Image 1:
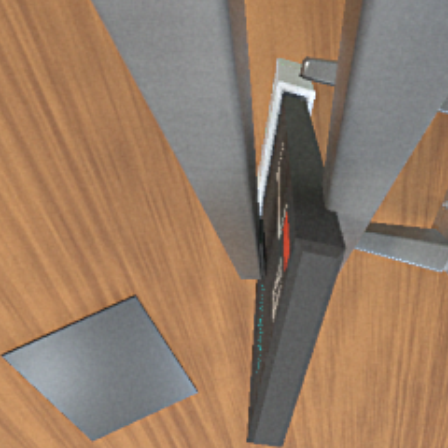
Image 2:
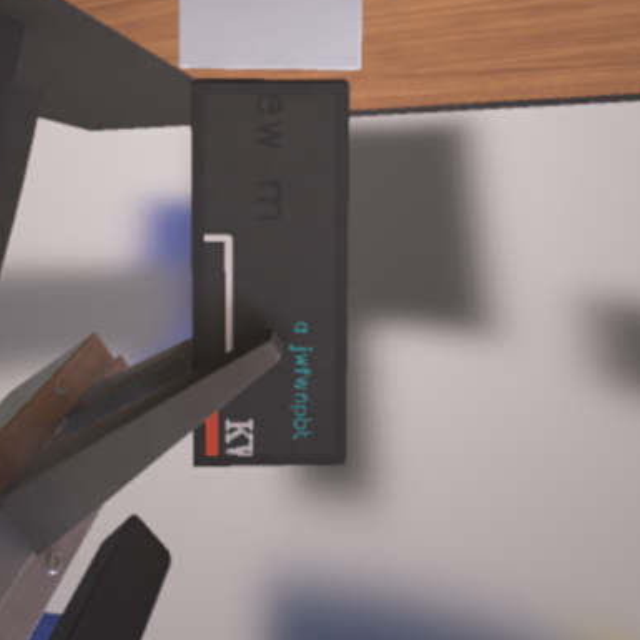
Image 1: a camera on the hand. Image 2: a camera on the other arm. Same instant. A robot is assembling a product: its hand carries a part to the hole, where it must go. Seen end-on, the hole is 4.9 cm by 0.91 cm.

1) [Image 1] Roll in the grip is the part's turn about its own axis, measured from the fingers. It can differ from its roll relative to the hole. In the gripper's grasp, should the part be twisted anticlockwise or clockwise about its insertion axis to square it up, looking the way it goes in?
Anticlockwise
